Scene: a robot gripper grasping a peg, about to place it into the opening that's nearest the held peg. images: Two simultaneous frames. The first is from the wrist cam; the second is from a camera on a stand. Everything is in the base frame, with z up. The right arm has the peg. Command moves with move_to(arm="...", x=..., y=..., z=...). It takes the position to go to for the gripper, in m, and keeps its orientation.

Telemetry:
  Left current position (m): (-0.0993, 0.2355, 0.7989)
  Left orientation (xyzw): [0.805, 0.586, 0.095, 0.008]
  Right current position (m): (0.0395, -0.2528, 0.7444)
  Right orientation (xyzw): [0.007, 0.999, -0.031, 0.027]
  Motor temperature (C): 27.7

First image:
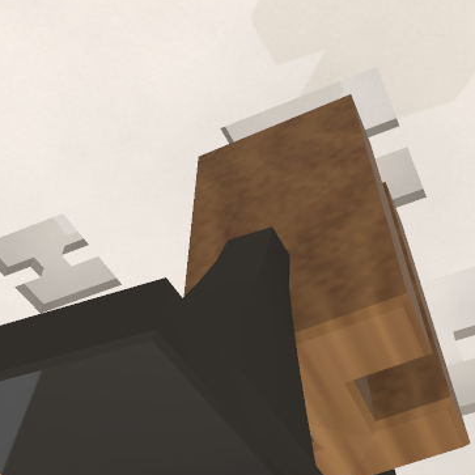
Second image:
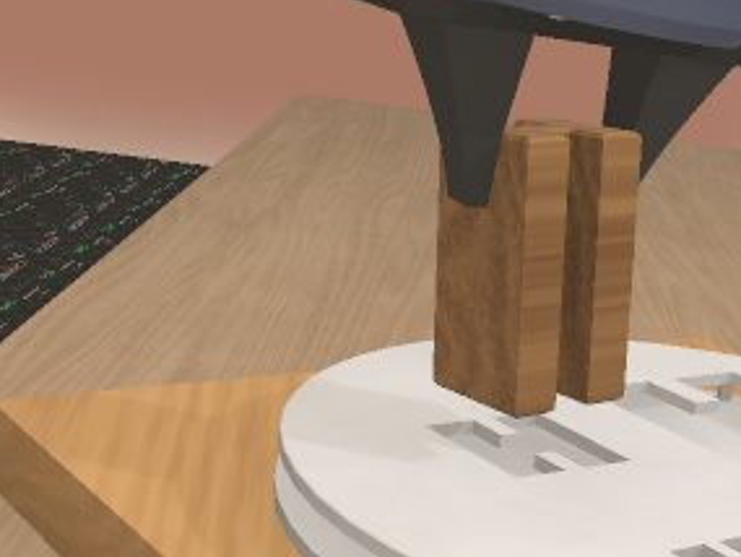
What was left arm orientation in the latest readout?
[0.805, 0.586, 0.095, 0.008]
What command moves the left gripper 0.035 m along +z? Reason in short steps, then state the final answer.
Now at (-0.0993, 0.2355, 0.7989)
Move by (0.0000, 0.0000, 0.0350)
x: -0.0993 + 0.0000 = -0.0993
y: 0.2355 + 0.0000 = 0.2355
z: 0.7989 + 0.0350 = 0.8339
=> move_to(arm="left", x=-0.0993, y=0.2355, z=0.8339)
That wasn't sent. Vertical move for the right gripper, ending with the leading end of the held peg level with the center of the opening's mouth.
move_to(arm="right", x=0.0395, y=-0.2528, z=0.7282)
